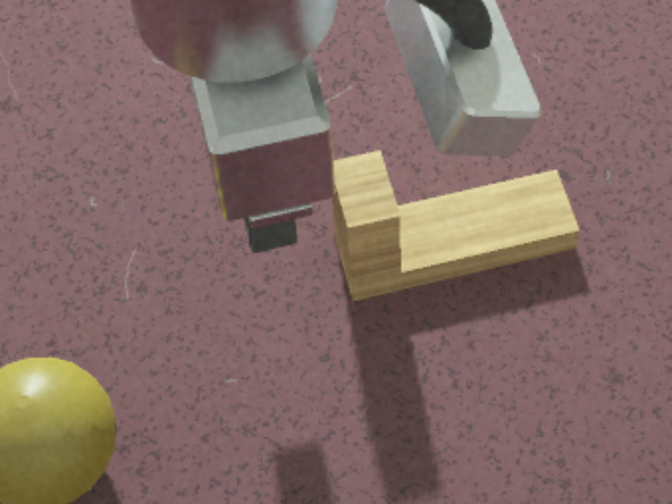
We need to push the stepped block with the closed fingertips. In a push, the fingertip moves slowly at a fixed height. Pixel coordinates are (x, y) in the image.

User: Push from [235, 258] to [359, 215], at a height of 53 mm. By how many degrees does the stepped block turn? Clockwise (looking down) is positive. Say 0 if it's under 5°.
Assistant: 0
